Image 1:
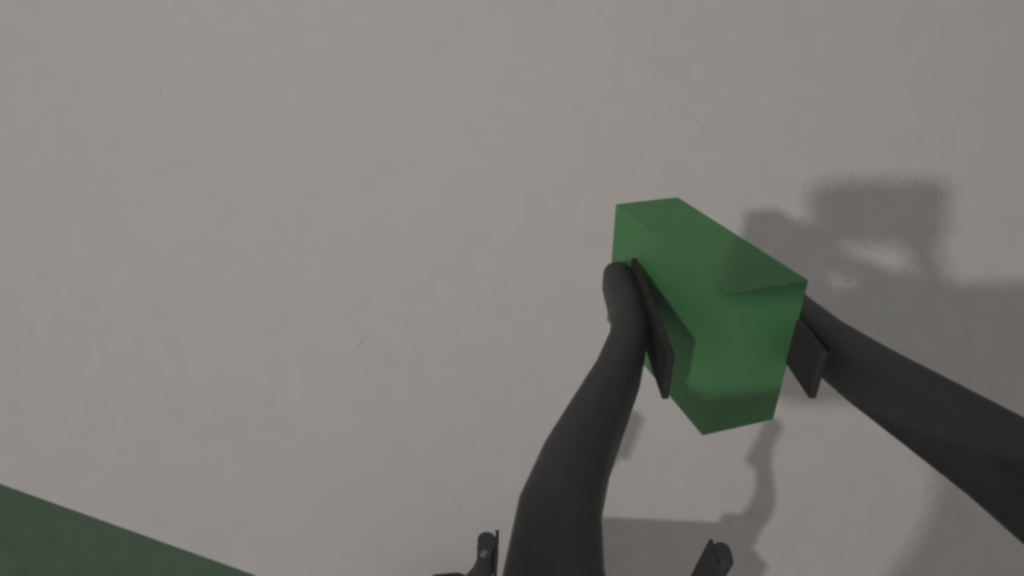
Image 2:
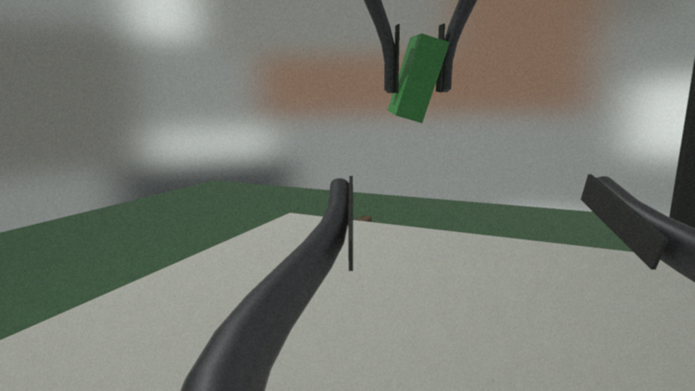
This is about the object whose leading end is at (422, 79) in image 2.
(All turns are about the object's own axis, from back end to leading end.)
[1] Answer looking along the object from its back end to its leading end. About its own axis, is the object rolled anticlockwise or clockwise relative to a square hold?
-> anticlockwise

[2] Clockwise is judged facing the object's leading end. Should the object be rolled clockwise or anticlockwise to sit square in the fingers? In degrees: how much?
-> anticlockwise, 17°
